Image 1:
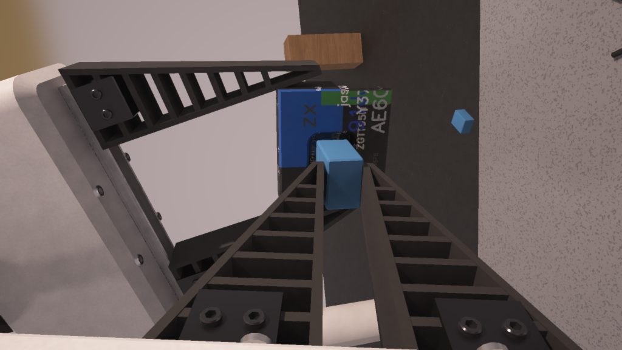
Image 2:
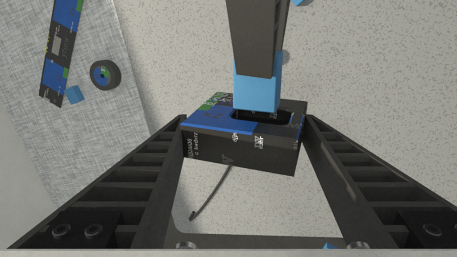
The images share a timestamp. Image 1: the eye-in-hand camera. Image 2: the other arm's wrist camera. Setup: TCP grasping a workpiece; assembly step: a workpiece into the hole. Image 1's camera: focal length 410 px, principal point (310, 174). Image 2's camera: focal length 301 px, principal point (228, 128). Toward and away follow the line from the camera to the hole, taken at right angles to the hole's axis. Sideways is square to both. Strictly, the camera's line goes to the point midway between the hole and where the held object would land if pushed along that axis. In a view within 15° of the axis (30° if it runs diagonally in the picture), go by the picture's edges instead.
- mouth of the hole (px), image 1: (332, 164)
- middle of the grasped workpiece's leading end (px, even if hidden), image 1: (331, 162)
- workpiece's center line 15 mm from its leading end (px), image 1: (338, 175)
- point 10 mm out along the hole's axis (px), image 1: (336, 172)
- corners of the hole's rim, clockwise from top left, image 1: (309, 134), (357, 133), (354, 191), (308, 193)
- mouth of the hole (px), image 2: (261, 112)
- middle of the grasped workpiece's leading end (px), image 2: (256, 106)
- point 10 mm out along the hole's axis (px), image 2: (262, 93)
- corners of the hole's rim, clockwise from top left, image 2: (240, 102), (293, 108), (287, 125), (228, 117)
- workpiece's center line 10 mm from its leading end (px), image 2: (257, 85)
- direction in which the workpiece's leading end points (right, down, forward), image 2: [0.01, 0.91, 0.41]
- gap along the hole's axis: 3.6 mm
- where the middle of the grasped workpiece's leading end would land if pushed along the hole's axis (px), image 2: (256, 113)
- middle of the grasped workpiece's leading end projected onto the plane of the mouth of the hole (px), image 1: (329, 159)
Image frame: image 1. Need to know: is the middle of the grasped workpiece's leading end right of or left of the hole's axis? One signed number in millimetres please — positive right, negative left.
0.0
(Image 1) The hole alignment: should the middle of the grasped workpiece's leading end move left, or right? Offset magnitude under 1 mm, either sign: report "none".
none
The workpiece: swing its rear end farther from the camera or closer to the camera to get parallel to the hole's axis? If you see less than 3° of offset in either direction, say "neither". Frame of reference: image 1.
neither
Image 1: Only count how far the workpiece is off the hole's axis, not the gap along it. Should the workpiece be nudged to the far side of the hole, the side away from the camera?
Yes
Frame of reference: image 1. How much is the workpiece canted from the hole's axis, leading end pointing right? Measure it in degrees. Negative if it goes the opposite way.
-1.3
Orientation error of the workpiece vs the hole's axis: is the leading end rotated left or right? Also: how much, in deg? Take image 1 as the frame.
1.3° left
